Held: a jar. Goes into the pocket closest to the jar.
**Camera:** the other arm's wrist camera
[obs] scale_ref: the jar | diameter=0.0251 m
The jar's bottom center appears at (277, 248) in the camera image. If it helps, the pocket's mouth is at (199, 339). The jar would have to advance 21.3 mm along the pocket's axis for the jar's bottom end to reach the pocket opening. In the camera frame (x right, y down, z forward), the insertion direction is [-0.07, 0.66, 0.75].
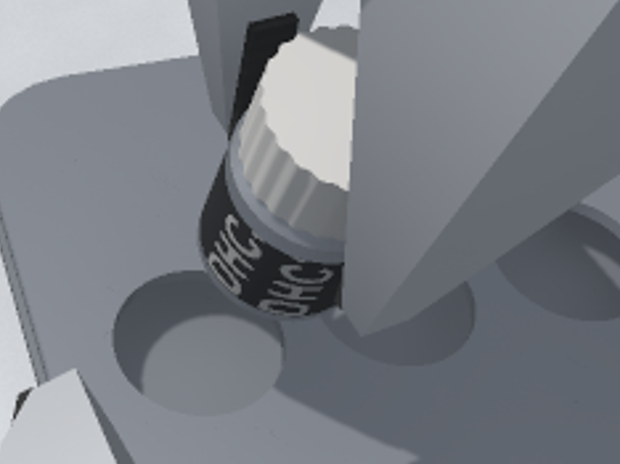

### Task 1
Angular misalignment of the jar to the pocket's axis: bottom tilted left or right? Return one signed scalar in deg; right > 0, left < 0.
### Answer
-7

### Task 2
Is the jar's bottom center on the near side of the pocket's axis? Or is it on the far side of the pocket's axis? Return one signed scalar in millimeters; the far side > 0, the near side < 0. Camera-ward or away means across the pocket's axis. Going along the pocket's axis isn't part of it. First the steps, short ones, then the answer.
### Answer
Bottom at (277, 248), pocket at (199, 339)
Gap along the axis ≈ 21.3 mm
Pushed straight in, it lands at (256, 329)
Its miss has a component of 23.0 px to the far side
Scale that way ≈ 5.04 px/mm
Offset = 23.0 / 5.04 = 4.6 mm
Answer: +4.6

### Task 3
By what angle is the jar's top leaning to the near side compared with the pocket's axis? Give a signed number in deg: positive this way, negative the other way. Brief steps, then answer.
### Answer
Bottom at (277, 248)
30 mm back along its center line: (335, 145)
If it were straight, that would be at (313, 103)
The difference has a component of 31.6 px to the near side
At about 5.4 px/mm, that's 31.6 / 5.4 = 5.9 mm
Its top leans asin(5.9 / 30) = 11° that way, so its bottom points to the far side
Answer: +11
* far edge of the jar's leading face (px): (290, 190)
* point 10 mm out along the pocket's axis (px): (205, 303)
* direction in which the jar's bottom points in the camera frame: [-0.15, 0.47, 0.87]
